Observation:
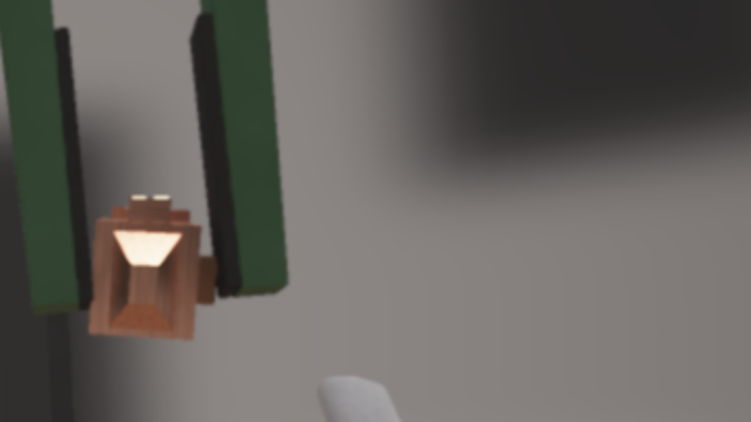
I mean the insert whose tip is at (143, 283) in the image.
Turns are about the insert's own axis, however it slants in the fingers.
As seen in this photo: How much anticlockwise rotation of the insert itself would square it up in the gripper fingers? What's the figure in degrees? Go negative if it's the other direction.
8.0
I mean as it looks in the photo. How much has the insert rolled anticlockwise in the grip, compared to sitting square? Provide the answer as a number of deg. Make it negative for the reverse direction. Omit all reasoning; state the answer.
-8.0
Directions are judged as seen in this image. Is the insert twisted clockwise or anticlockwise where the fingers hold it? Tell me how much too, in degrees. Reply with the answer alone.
Clockwise, 8.0°
